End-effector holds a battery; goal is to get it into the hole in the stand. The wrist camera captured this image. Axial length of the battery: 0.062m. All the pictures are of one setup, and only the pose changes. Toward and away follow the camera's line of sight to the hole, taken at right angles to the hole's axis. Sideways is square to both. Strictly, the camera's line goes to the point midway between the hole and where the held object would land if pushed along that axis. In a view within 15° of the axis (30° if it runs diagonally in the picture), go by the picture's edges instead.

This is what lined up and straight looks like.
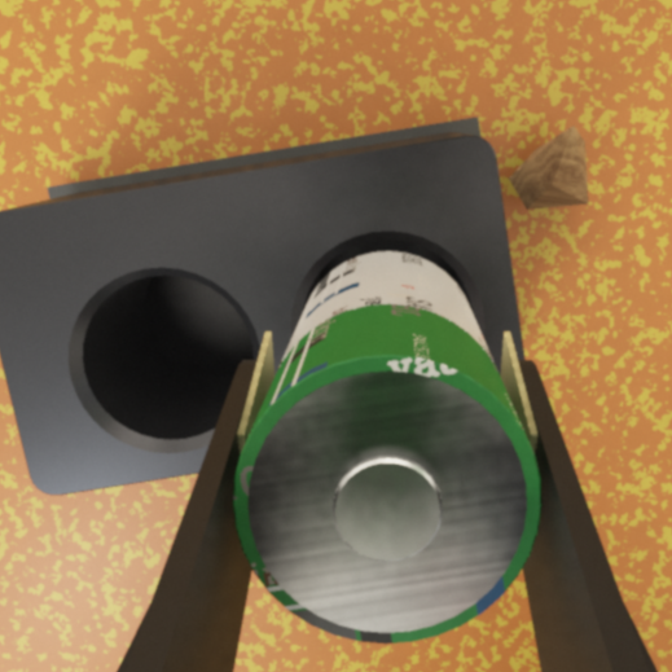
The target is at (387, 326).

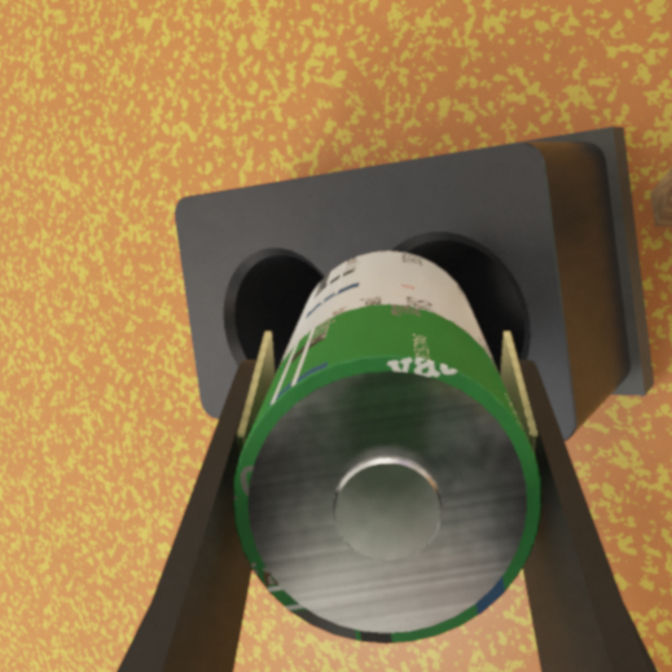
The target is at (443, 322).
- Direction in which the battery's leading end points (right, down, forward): [-0.01, -0.14, 0.99]

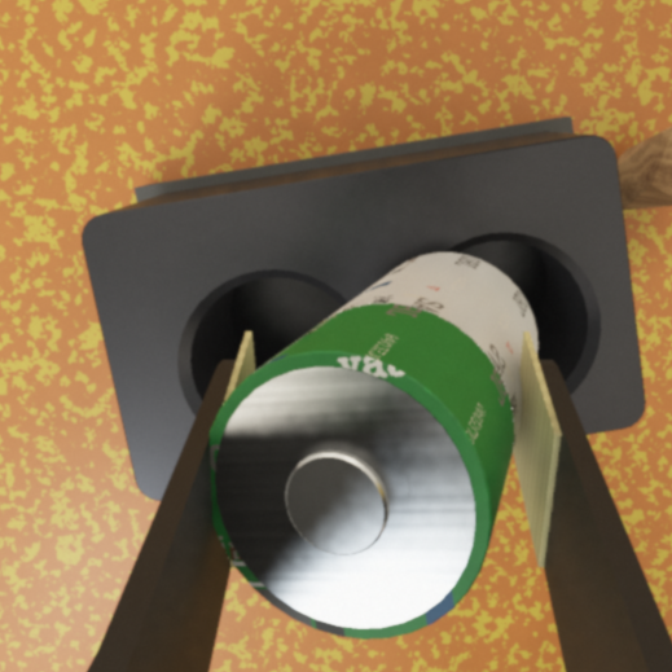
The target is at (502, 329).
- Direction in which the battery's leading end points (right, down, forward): [0.27, -0.13, 0.95]

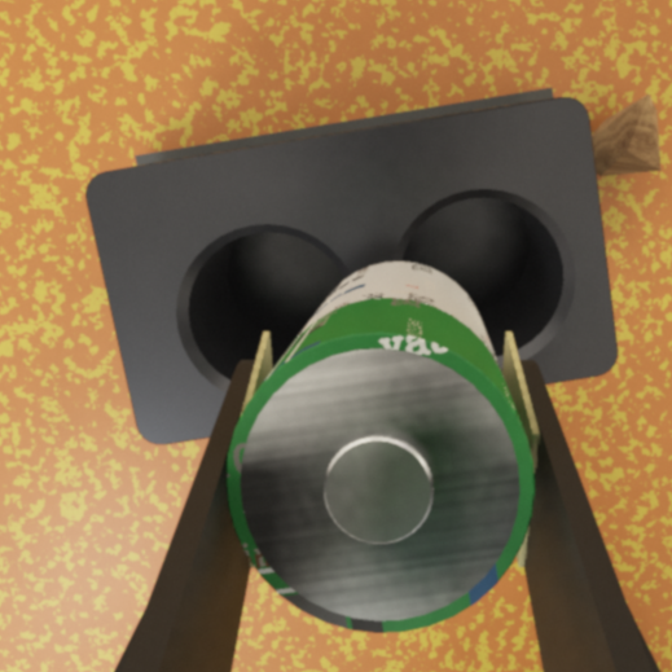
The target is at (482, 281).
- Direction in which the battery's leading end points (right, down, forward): [0.04, -0.07, 1.00]

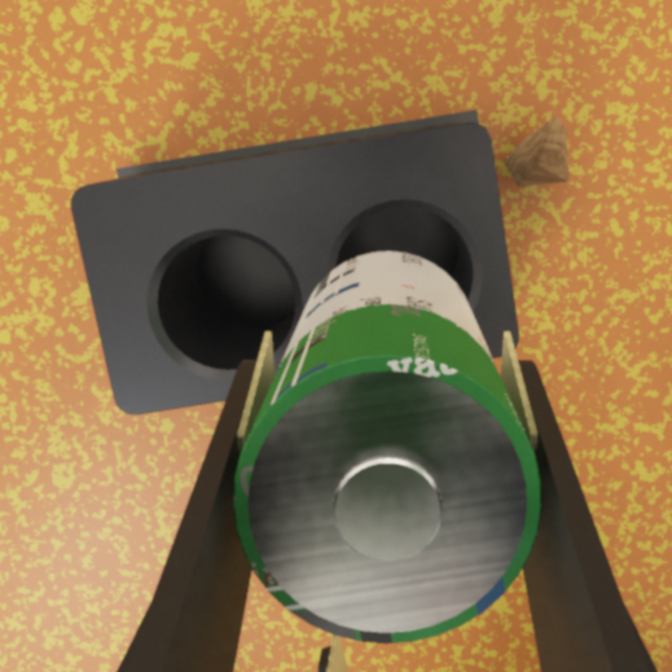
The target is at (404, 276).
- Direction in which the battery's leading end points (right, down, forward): [-0.01, -0.14, 0.99]
